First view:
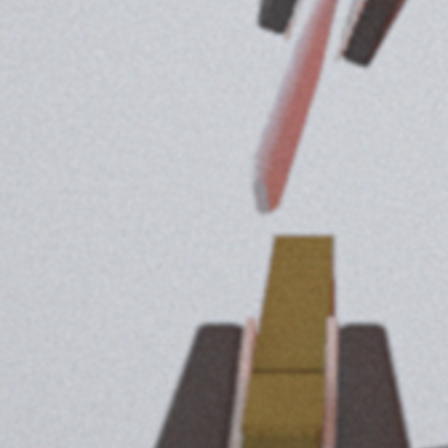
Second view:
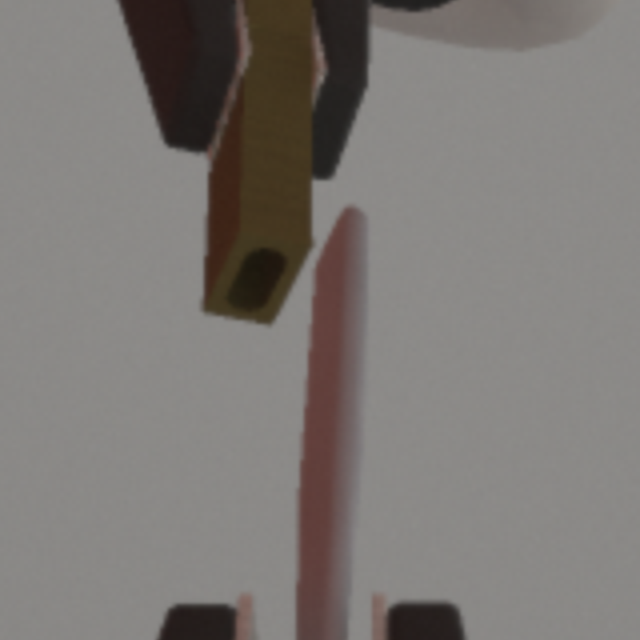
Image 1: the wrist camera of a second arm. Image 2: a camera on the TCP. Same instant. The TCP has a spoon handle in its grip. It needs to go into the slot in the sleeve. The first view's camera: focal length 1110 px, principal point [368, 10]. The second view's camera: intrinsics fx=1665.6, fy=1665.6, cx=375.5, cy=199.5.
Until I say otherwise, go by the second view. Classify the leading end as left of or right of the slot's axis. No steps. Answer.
Right
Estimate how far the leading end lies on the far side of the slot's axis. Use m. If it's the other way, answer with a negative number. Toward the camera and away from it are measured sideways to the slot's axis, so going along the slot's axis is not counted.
-0.0113
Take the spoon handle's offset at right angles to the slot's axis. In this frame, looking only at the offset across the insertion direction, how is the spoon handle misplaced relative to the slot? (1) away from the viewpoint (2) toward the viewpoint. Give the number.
2
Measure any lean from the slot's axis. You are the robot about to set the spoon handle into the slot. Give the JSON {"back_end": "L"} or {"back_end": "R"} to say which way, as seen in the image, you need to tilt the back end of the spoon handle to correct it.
{"back_end": "R"}
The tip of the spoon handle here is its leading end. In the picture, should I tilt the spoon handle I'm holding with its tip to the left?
Yes
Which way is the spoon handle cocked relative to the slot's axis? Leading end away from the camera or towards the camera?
Away
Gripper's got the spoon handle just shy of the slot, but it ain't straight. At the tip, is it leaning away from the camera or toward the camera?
Away
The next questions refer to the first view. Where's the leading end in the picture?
[261, 197]
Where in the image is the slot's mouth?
[305, 283]
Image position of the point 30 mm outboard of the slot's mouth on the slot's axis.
[314, 200]
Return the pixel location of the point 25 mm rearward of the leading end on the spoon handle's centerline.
[291, 109]
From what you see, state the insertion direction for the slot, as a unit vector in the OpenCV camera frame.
[0.00, 0.27, -0.96]
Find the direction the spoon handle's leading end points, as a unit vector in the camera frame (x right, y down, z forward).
[-0.12, 0.46, -0.88]
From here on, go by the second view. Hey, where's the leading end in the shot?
[343, 226]
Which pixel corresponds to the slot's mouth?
[256, 280]
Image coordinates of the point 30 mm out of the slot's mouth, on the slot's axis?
[252, 488]
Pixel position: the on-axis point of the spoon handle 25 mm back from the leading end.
[336, 361]
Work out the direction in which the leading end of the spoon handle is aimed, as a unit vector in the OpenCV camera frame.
[0.01, -0.57, 0.82]
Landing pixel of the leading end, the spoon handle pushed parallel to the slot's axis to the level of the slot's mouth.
[343, 221]
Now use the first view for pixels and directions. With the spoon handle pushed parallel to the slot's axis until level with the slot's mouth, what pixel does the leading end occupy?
[260, 200]
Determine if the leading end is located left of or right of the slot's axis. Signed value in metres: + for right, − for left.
-0.0088
